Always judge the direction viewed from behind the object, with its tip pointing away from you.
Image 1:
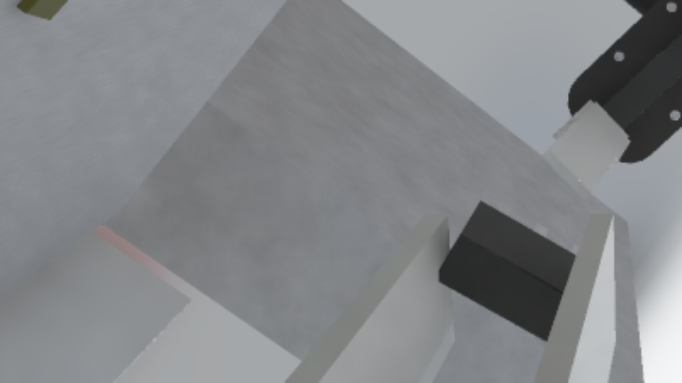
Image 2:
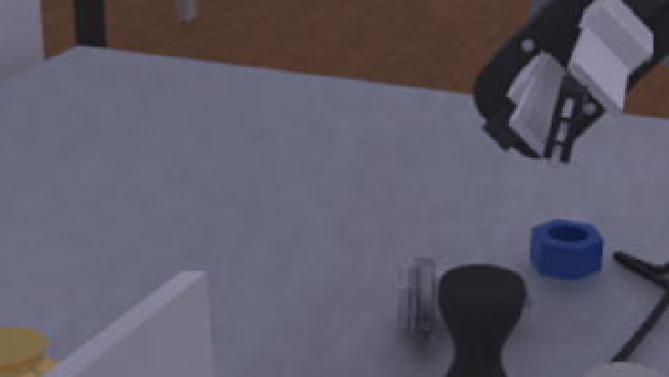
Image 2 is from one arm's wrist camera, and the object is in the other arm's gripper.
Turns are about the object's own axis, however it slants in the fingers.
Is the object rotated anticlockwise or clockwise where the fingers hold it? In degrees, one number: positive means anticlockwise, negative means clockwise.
-32
